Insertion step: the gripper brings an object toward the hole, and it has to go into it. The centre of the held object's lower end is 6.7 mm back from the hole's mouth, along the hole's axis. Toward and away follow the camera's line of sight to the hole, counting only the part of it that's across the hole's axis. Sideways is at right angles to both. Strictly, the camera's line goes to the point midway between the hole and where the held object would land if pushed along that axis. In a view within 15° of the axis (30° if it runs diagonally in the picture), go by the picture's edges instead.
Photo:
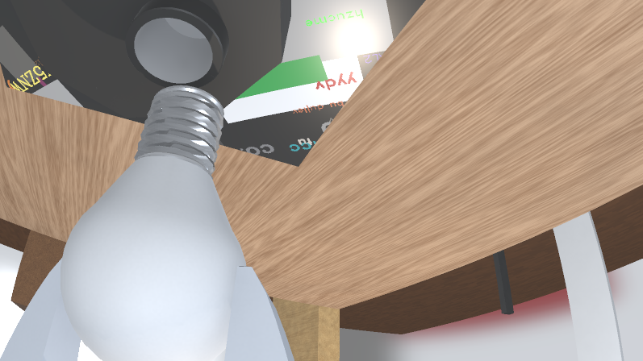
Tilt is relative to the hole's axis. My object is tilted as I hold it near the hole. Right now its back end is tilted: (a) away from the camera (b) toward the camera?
a

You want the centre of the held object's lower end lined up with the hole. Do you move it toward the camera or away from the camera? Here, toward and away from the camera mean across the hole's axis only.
Toward

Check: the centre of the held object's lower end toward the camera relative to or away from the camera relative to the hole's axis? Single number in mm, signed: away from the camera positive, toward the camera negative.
14.1

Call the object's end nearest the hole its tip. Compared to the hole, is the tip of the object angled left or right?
Left.

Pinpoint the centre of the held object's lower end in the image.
(188, 108)

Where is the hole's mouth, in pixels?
(172, 52)

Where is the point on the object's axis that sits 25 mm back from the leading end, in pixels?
(172, 174)

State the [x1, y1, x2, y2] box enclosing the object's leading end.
[155, 85, 222, 127]

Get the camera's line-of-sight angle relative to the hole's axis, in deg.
43°

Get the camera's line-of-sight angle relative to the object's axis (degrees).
55°

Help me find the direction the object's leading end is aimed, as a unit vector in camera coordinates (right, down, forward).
[0.00, -0.91, 0.42]

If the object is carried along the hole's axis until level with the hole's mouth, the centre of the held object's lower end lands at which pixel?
(193, 94)

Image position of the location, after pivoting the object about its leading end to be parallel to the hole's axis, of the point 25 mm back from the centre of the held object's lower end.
(168, 169)
